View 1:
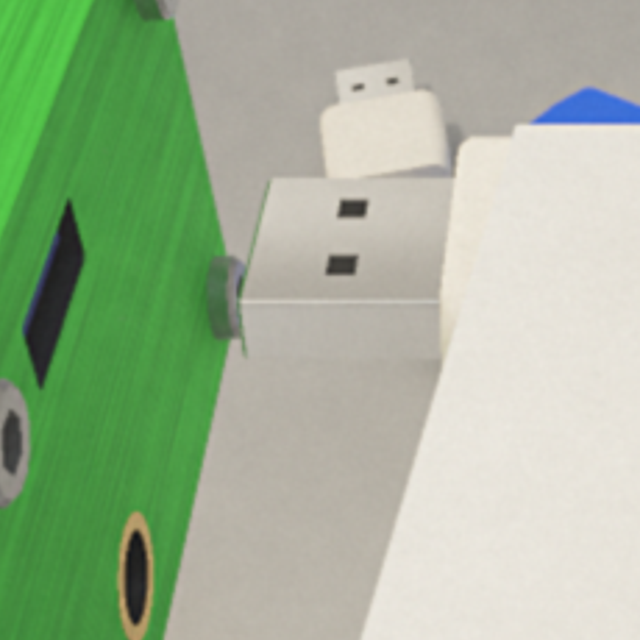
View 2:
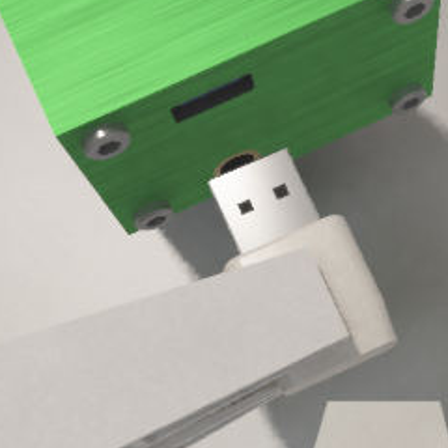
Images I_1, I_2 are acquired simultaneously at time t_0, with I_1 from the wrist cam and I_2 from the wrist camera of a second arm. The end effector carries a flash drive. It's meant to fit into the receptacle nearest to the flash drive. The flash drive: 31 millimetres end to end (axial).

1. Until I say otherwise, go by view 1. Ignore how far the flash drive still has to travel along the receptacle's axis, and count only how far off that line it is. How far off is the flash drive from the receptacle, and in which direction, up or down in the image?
1 mm up
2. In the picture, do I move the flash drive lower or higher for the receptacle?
Move it lower in the picture.
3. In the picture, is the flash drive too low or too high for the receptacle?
It's too high in the picture.
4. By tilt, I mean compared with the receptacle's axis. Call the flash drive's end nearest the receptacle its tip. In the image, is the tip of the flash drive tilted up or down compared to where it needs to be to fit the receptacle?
up
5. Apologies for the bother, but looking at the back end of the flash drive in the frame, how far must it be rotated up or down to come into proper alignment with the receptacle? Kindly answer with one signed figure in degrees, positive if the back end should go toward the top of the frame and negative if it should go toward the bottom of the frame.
+4°
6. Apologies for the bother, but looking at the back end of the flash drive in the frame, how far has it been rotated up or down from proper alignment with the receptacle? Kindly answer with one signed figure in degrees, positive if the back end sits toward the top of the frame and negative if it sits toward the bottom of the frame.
-4°
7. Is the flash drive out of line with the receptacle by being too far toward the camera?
Yes
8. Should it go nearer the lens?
No
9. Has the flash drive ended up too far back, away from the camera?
No
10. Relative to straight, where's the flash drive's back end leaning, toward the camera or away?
It's leaning away from the camera.
